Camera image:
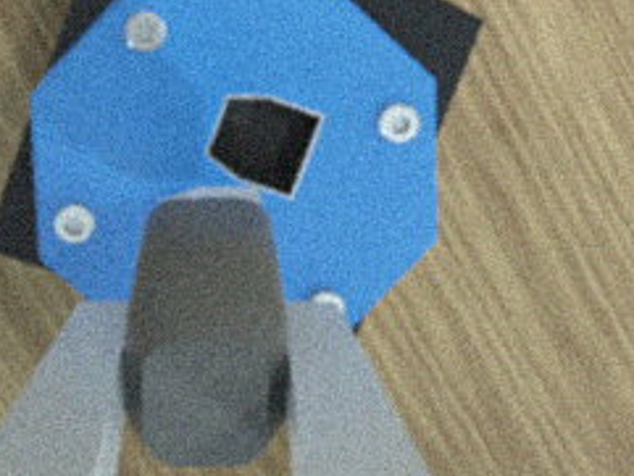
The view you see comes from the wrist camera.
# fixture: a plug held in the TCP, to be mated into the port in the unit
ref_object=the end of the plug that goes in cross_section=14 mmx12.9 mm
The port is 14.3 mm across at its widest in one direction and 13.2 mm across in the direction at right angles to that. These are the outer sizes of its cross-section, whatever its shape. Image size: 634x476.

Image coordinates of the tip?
(208, 230)

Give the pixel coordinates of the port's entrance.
(262, 141)

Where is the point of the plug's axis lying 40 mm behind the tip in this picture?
(205, 398)

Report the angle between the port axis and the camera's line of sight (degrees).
17 degrees

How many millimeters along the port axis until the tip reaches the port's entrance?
12.3 mm

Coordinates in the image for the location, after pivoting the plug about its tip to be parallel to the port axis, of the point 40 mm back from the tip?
(212, 384)

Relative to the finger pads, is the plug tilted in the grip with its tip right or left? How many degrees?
left, 1 degree

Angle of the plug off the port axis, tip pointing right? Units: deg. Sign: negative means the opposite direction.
1

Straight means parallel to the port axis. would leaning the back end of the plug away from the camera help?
no

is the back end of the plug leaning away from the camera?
yes

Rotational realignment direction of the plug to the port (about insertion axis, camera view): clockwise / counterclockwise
clockwise

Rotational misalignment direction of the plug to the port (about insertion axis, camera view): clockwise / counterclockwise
counterclockwise

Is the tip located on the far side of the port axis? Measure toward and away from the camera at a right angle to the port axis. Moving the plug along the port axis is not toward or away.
yes
